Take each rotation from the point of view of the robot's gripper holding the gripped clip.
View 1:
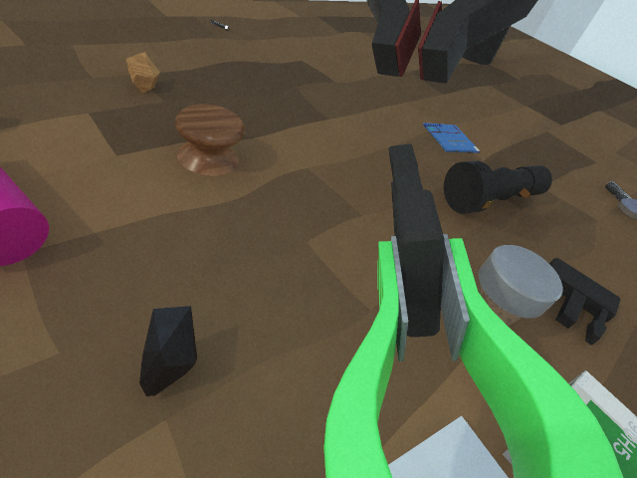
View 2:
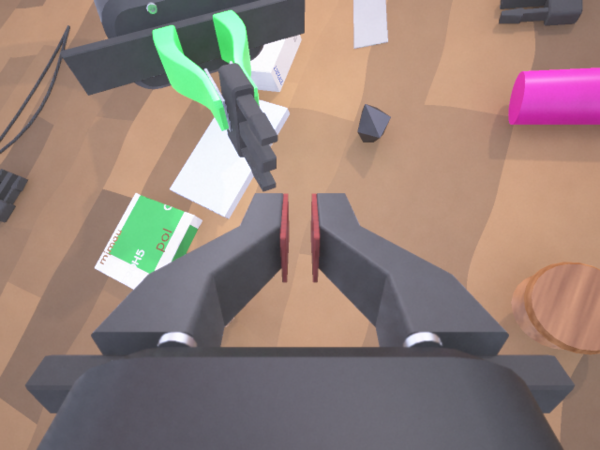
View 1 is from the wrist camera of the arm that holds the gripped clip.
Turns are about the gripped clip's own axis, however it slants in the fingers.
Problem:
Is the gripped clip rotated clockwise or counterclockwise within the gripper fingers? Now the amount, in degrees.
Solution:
5° counterclockwise
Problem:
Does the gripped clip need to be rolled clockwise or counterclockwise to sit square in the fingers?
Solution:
Clockwise
